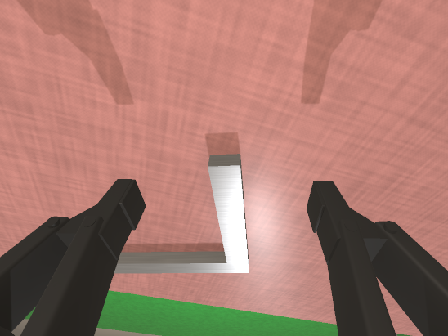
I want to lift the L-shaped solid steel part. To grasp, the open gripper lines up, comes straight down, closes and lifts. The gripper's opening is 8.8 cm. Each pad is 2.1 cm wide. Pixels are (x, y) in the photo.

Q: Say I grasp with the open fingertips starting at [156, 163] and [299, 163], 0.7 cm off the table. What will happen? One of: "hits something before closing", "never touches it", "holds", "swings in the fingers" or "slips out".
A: swings in the fingers
